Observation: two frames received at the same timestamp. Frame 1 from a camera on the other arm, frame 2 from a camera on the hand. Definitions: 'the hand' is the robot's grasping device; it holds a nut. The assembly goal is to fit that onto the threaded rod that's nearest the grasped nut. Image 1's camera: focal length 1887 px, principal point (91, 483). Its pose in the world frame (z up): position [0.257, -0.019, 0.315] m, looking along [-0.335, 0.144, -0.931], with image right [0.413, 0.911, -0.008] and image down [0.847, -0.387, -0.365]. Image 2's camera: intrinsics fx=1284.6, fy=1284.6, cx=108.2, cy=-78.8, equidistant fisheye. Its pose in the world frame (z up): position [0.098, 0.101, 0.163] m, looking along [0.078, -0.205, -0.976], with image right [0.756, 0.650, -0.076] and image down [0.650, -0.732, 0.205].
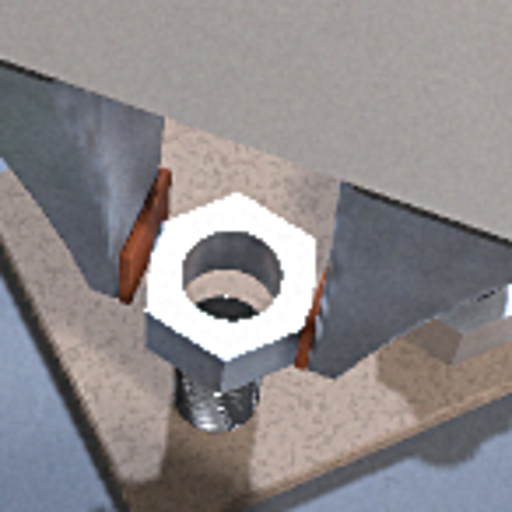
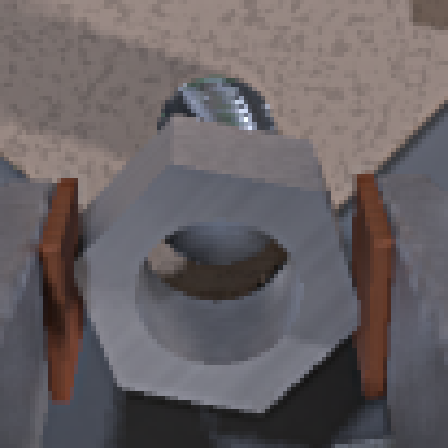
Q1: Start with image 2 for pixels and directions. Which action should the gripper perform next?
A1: It's lined up and straight, so slide it straight on.

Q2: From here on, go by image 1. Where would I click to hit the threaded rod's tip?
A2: (223, 335)

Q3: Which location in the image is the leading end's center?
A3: (226, 314)

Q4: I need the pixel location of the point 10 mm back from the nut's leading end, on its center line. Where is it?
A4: (230, 285)

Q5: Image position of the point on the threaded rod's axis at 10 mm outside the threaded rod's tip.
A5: (227, 308)

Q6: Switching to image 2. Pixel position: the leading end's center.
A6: (217, 235)

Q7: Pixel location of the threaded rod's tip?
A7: (217, 207)

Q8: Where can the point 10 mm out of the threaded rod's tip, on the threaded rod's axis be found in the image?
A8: (218, 246)

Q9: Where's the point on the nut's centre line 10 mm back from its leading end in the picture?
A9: (218, 278)

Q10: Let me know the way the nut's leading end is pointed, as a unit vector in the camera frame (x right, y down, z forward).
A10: [0.07, -0.20, 0.98]

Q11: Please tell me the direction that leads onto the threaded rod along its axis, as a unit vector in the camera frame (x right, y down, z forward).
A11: [0.08, -0.21, 0.98]

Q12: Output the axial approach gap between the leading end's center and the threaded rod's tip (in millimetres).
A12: 7.6

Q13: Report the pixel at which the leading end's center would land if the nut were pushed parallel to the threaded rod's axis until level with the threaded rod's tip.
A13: (217, 206)

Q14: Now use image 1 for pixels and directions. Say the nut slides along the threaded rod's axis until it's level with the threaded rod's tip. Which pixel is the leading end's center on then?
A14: (223, 334)

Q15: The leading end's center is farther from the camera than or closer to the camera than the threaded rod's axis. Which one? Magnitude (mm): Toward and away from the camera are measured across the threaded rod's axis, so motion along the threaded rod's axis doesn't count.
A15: 0.1 mm farther
